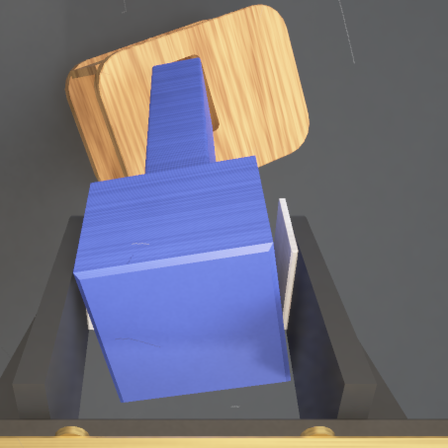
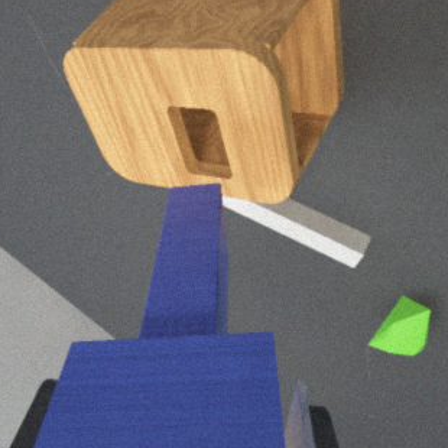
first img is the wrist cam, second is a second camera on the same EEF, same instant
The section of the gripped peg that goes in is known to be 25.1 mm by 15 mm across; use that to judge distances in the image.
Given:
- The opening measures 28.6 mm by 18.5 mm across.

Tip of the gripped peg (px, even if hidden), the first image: x=183, y=98
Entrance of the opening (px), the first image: x=188, y=99
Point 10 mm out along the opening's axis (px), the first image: x=199, y=99
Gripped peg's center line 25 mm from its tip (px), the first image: x=184, y=135
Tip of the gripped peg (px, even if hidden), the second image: x=199, y=222
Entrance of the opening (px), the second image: x=200, y=144
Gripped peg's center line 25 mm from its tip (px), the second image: x=195, y=267
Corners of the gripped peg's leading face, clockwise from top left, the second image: x=172, y=188, x=218, y=184, x=225, y=253, x=182, y=257
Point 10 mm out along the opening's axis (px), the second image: x=186, y=164
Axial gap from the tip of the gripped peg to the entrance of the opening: 28.9 mm
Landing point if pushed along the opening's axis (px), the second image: x=239, y=159
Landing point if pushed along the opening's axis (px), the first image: x=151, y=100
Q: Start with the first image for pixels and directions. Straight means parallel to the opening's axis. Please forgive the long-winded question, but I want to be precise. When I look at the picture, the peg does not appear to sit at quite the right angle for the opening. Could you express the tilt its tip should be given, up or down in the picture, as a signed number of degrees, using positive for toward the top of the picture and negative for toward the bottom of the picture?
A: -24°
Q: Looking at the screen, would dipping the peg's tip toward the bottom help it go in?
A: Yes
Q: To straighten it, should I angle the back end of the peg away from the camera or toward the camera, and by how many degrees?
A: Away from the camera, 24 degrees
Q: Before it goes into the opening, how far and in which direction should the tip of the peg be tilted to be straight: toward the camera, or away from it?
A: 24° toward the camera
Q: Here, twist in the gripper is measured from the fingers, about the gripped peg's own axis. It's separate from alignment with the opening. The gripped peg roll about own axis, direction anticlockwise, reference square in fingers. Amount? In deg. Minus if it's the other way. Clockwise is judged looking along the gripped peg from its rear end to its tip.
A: 11
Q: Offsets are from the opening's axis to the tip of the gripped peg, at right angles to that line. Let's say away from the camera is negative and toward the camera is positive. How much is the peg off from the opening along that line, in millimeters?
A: +14.4 mm
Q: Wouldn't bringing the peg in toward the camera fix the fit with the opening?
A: No
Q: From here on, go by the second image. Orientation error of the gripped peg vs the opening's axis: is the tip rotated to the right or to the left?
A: Left
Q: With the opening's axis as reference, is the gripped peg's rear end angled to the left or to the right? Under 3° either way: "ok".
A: Right
